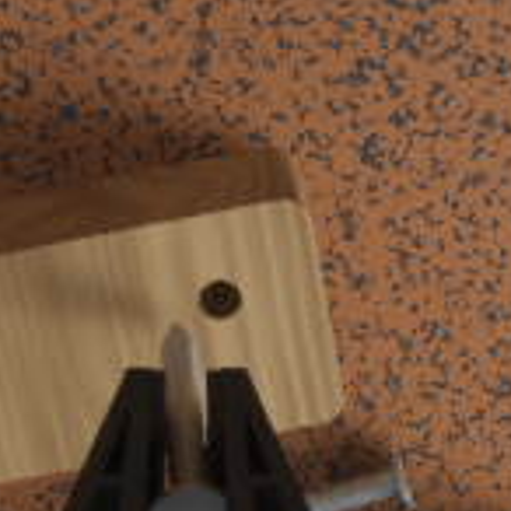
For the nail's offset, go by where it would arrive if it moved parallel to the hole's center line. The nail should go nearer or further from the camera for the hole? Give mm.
Nearer, 3.2 mm.
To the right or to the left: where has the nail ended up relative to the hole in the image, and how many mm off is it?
To the left, 6.6 mm
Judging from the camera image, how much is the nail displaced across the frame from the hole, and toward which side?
6.6 mm toward the left
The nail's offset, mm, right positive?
-6.6 mm
